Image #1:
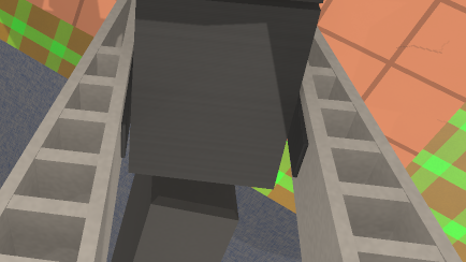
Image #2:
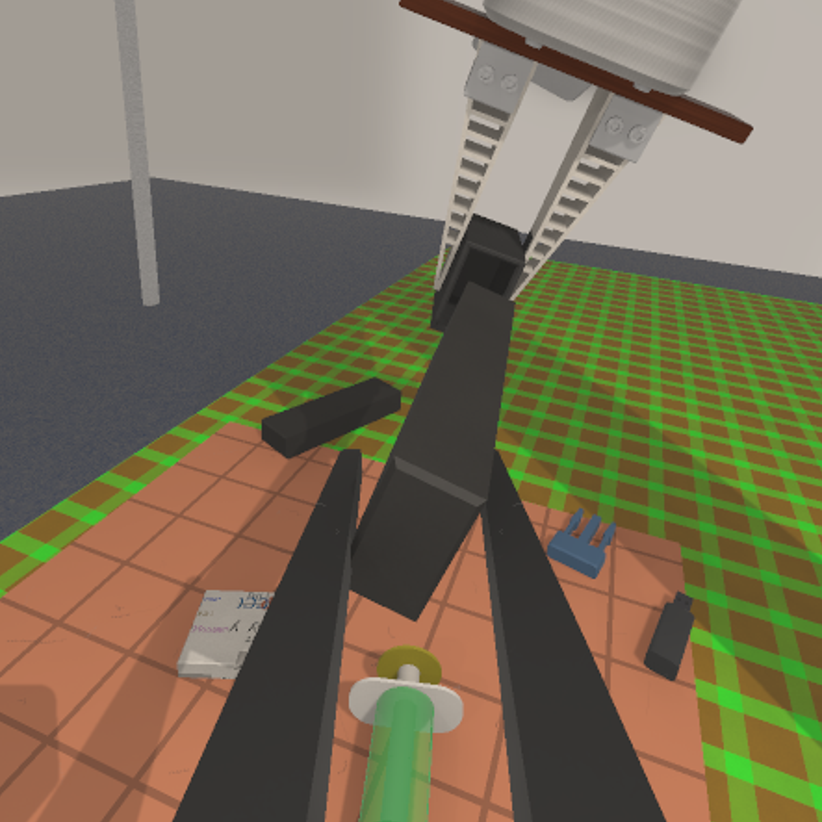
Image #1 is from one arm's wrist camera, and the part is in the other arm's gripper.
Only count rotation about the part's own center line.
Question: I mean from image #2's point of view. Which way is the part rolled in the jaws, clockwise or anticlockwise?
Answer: clockwise
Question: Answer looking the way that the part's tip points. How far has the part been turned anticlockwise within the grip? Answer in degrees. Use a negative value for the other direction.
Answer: -23
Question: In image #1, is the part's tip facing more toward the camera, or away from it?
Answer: toward
